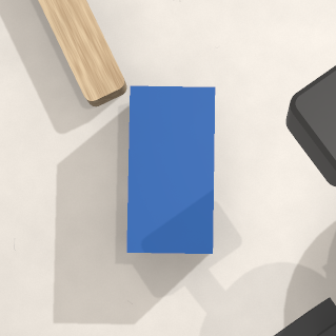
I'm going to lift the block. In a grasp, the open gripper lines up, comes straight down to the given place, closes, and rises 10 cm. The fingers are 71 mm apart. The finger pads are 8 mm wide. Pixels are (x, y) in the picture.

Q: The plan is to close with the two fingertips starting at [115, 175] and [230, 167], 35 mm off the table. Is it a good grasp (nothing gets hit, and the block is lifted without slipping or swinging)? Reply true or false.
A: true
